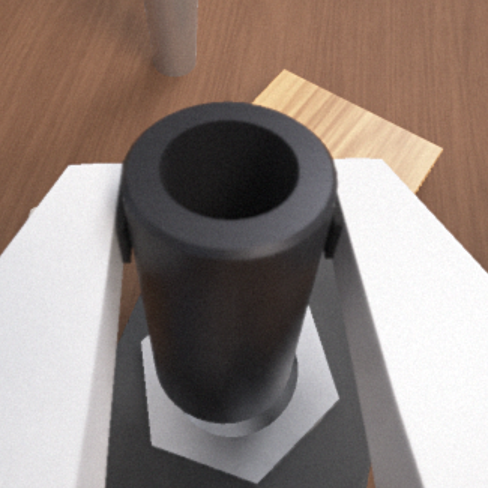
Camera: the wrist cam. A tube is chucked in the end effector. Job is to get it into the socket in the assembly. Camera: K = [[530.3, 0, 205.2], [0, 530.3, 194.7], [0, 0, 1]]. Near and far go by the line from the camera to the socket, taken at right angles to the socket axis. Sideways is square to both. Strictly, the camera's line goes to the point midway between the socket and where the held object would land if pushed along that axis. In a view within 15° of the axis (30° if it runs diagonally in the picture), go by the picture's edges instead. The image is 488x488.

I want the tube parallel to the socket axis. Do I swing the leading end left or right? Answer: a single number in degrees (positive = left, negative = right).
-12.2
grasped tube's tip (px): x=222, y=353
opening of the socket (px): x=233, y=368
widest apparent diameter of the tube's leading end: 137 px
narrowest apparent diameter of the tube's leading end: 129 px
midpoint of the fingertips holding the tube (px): x=224, y=176
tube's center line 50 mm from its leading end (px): x=227, y=205
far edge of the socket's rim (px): x=207, y=315
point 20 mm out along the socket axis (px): x=217, y=335
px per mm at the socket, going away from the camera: 4.1
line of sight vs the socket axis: 21.4°
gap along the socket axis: 12 mm
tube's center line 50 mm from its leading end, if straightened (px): x=160, y=229
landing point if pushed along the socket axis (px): x=232, y=372
